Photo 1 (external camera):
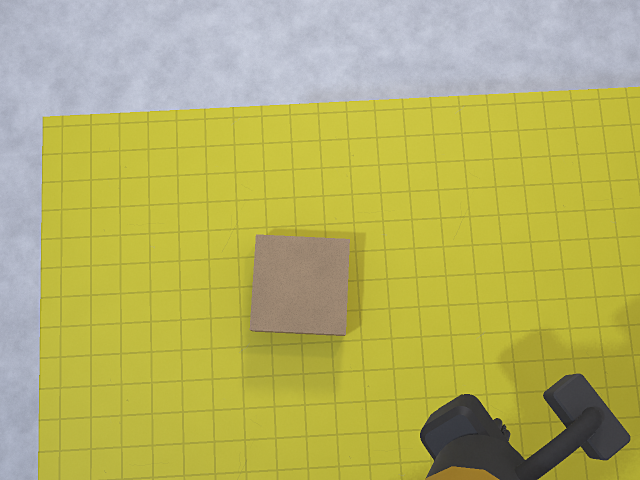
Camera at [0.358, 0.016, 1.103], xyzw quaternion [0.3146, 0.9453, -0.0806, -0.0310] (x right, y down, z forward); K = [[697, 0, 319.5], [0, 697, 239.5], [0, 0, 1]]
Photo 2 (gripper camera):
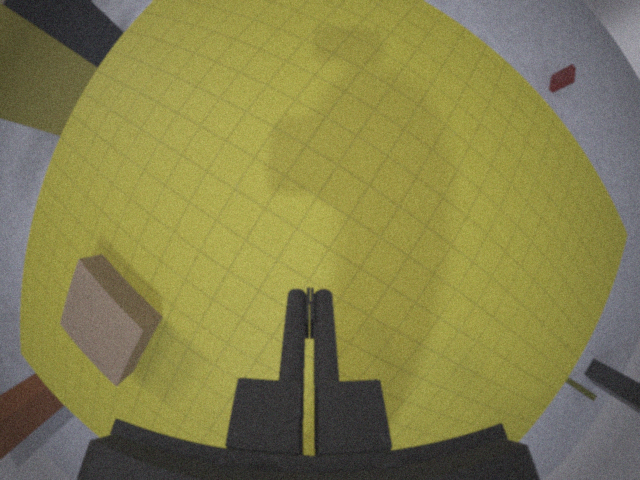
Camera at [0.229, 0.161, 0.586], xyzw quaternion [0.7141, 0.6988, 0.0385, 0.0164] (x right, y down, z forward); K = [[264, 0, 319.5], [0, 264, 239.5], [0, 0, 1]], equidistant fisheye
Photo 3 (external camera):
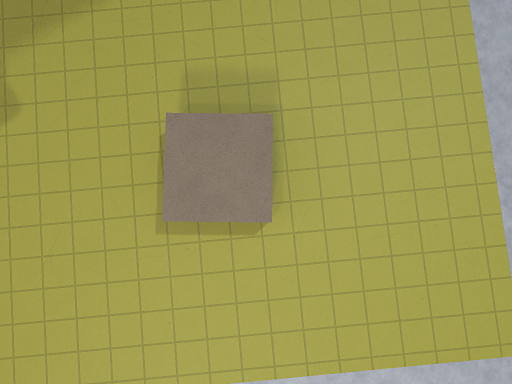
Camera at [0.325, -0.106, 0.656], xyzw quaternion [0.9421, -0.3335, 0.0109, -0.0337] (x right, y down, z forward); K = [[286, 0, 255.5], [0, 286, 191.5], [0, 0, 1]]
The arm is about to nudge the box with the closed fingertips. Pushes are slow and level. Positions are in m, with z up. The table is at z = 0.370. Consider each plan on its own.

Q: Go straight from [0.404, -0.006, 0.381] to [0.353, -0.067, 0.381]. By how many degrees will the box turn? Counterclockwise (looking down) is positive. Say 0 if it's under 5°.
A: -27

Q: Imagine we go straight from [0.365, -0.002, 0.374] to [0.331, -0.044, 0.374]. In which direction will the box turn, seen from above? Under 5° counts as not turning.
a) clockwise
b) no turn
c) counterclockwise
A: b

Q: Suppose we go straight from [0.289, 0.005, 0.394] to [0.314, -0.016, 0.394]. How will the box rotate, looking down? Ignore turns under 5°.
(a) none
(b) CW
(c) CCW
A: b

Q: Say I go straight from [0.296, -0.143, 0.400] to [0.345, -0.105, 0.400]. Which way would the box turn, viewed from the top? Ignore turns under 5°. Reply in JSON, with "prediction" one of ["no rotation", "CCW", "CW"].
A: {"prediction": "CCW"}

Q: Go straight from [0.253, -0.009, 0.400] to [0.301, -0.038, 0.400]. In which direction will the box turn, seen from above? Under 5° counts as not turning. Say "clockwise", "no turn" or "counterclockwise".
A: no turn

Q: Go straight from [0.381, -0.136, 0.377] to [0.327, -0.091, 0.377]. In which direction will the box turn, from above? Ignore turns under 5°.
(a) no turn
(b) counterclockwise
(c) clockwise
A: c

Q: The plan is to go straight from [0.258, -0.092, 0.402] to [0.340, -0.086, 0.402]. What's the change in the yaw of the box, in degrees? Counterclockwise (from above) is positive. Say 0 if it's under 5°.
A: 32

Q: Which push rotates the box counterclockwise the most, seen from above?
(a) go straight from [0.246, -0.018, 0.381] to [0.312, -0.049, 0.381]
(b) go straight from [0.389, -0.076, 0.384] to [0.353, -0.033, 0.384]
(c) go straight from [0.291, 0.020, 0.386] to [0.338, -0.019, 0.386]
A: (b)

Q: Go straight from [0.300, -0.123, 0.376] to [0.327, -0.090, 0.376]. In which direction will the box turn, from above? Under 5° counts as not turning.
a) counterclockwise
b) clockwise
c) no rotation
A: a

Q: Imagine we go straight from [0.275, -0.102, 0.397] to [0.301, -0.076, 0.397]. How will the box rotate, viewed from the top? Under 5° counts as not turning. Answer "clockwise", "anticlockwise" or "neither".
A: neither

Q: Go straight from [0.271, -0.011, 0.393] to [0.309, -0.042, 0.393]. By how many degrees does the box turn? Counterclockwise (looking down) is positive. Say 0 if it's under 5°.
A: 0
